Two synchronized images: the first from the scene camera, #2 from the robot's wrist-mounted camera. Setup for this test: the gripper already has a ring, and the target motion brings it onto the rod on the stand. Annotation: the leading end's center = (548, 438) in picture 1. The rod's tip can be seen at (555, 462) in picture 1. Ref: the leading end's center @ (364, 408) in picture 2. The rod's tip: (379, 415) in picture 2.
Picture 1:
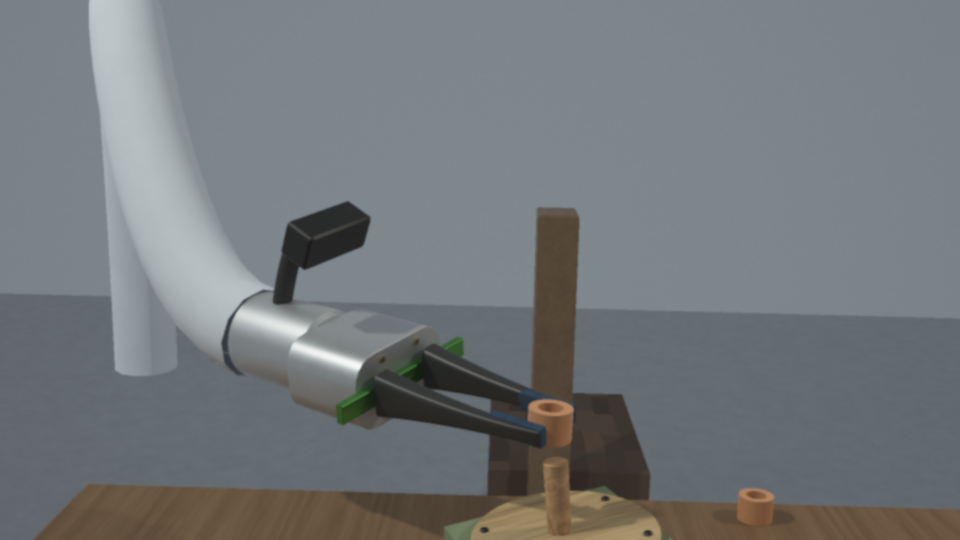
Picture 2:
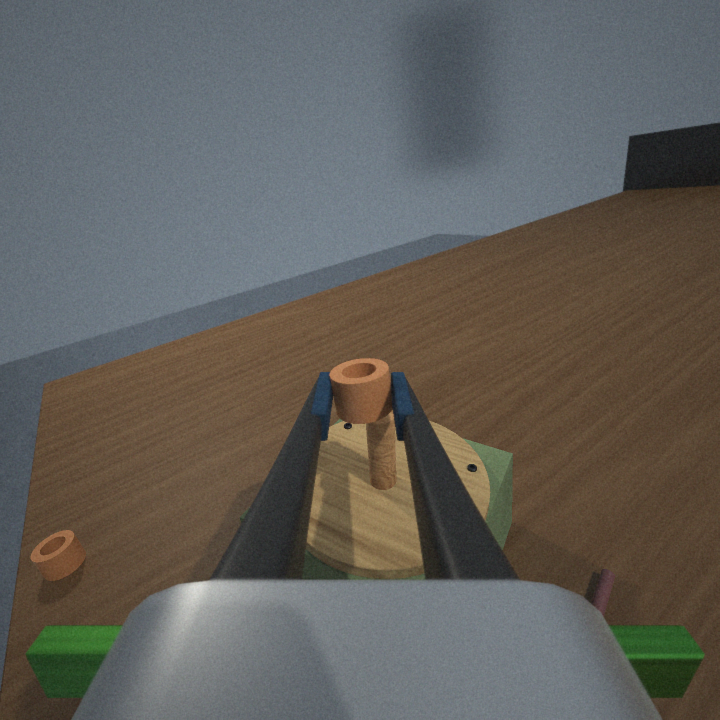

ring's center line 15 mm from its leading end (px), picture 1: (550, 415)
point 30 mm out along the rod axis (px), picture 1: (552, 414)
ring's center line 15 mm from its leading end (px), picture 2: (360, 380)
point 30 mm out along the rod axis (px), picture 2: (377, 362)
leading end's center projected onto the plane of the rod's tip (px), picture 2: (366, 426)
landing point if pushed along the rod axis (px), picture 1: (549, 455)

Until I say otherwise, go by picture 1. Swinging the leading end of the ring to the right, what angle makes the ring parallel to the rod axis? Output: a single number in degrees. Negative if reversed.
+7

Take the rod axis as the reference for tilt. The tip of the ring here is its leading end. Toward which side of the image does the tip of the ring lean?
Left

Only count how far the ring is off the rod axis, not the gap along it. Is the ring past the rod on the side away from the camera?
Yes

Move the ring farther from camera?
No

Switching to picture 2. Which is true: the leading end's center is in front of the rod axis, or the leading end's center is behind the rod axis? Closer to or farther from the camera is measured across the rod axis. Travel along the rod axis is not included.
in front

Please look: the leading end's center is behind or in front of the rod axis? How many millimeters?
8 mm in front
